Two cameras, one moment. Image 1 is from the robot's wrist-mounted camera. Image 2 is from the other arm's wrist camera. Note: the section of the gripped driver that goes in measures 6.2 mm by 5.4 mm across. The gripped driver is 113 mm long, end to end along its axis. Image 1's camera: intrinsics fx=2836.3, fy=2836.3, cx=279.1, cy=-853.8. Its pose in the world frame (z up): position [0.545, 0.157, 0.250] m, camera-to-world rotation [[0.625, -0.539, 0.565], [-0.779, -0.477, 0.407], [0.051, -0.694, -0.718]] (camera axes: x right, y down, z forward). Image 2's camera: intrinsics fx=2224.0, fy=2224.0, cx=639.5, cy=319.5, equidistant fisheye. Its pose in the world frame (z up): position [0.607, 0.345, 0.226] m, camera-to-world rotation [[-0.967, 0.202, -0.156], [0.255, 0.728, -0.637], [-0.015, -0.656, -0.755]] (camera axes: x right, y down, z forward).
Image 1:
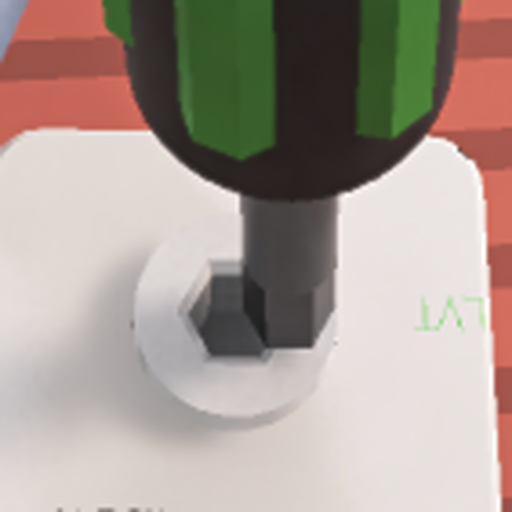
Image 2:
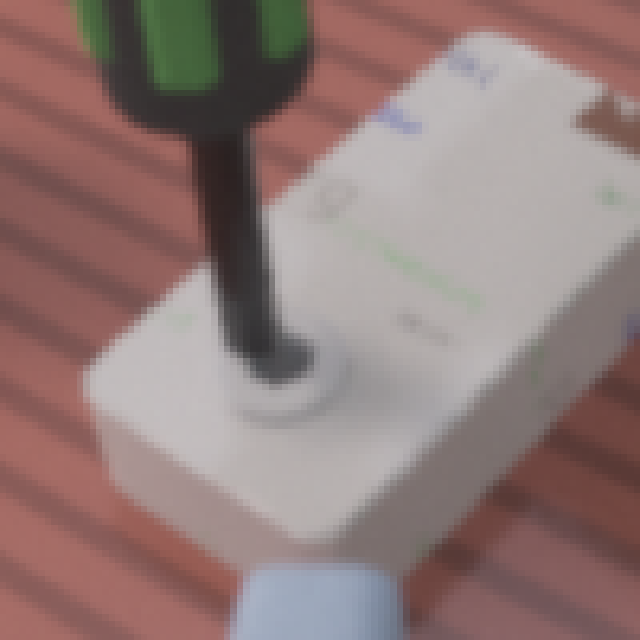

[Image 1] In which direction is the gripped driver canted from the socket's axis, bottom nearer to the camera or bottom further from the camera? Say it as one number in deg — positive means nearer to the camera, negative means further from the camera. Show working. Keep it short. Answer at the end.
If it were straight, the gripped driver would be seen about 22° from end-on
It's seen about 22° from end-on
Its tail end leans 22 - 22 = 0°
Final answer: 0
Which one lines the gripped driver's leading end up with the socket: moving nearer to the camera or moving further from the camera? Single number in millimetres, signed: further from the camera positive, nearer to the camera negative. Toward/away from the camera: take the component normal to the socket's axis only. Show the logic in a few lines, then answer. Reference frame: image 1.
Image 1: bottom at (289, 309), socket at (236, 311)
Image 2: bottom at (253, 341), socket at (279, 358)
Let g be the gap along the axis, d the offset away from image 1's camera, and s the offset to the right in image 1
s ≈ 3.5 mm
In image 1 it looks 0.5 mm out along the axis: 0.37 g + 0.93 d - 0.02 s = 0.5
In image 2 it looks 2.3 mm out along the axis: 0.66 g - 0.4 d + 0.64 s = 2.3
Solving: g = 0.4 mm, d = 0.5 mm
Final answer: -0.5
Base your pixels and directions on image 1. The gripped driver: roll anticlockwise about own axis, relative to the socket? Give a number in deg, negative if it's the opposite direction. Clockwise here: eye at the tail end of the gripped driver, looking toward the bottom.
0
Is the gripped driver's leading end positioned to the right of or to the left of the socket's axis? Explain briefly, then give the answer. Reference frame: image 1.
Bottom at (289, 309), socket at (236, 311)
Gap along the axis ≈ 0.3 mm
Pushed straight in, it lands at (288, 311)
Its miss has a component of 52.4 px to the right
Scale that way ≈ 14.87 px/mm
Offset = 52.4 / 14.87 = 3.5 mm
Final answer: right
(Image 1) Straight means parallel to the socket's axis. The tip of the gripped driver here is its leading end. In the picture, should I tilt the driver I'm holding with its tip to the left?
Yes
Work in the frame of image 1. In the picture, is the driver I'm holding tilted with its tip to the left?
No
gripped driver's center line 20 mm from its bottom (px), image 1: (289, 181)
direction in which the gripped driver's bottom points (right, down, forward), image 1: [0.00, 0.69, 0.72]
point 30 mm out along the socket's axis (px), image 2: (235, 143)
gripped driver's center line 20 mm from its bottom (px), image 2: (230, 207)
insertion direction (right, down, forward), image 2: [0.01, 0.66, 0.75]
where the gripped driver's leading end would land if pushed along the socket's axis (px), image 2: (253, 343)
